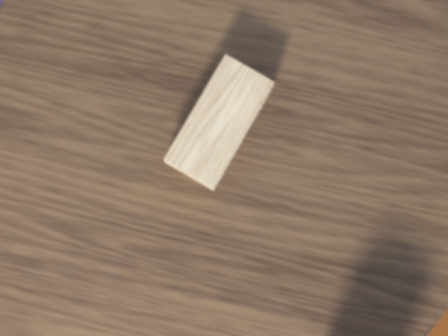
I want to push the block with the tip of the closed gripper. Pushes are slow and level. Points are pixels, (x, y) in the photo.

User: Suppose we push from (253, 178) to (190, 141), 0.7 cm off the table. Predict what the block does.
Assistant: It slides, and turns clockwise by about 50° (seen from above).
